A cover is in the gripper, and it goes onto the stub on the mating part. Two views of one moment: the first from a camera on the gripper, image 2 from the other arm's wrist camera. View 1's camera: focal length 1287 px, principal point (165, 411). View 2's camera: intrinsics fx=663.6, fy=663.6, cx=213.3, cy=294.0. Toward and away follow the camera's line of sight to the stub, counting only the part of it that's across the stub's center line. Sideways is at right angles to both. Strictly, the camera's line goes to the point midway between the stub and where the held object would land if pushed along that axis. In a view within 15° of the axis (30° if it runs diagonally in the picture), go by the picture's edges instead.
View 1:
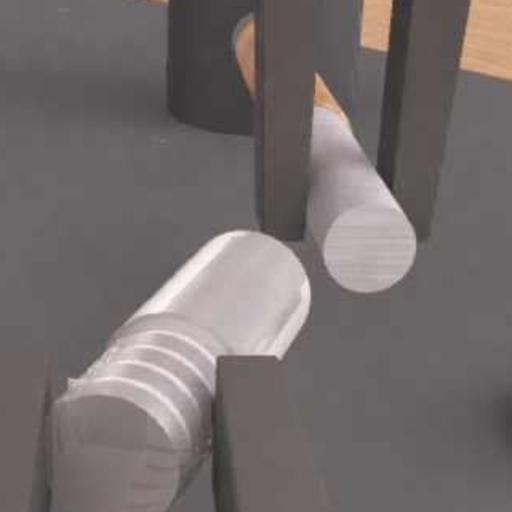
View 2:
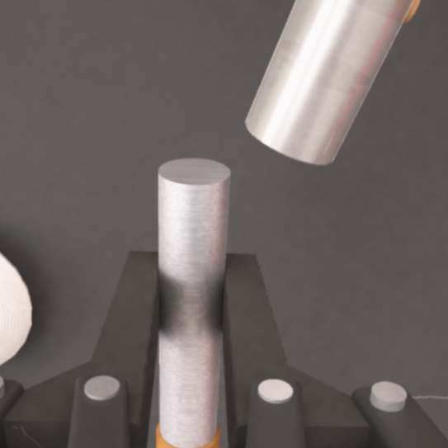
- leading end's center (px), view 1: (247, 292)
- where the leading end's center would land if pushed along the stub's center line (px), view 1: (245, 281)
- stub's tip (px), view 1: (369, 248)
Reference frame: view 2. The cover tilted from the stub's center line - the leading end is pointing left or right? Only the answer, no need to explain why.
left
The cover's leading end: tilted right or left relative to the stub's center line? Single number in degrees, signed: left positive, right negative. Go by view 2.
19
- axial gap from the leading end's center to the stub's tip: 4 mm
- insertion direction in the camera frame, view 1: [-0.02, -0.43, 0.90]
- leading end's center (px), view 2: (289, 141)
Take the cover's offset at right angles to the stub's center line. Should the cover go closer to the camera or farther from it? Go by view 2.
Closer
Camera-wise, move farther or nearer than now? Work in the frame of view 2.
Nearer
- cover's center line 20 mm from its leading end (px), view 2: (339, 31)
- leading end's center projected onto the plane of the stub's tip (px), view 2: (286, 164)
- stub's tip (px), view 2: (194, 171)
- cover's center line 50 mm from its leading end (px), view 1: (127, 439)
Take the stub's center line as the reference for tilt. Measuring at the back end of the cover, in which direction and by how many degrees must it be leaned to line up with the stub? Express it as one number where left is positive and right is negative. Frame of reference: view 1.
-16°
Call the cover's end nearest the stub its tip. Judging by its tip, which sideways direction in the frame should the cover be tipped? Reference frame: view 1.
Left
